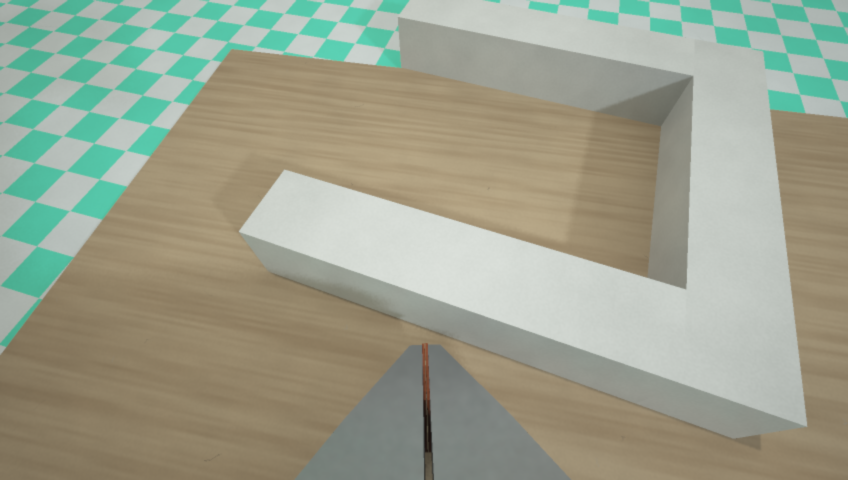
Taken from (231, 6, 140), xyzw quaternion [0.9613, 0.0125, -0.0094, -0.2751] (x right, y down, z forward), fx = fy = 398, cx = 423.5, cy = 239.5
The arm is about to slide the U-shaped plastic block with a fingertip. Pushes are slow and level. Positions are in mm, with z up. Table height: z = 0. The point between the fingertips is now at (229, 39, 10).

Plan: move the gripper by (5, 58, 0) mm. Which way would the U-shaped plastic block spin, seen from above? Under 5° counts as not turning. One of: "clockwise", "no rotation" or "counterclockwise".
clockwise

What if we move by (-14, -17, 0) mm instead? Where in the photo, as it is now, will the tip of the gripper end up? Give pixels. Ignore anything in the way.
(375, 422)

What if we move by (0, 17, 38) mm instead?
(427, 262)
